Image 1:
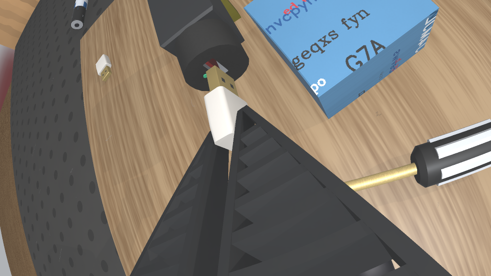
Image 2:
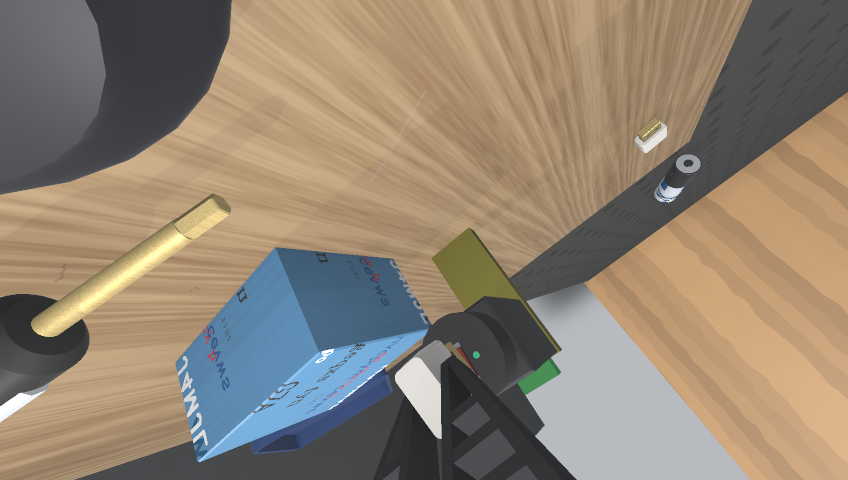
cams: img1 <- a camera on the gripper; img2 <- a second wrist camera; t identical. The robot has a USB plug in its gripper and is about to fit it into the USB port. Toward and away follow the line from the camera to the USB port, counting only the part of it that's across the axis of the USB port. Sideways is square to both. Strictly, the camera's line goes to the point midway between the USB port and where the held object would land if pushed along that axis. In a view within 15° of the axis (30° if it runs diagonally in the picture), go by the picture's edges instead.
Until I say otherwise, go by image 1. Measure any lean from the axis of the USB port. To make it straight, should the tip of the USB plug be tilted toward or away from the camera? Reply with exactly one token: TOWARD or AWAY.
TOWARD
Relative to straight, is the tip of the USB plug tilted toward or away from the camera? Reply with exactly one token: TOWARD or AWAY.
AWAY
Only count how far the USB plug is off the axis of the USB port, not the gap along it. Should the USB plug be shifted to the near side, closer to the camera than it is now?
Yes
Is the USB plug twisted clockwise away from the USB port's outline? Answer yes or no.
No
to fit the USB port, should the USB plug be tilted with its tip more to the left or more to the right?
left
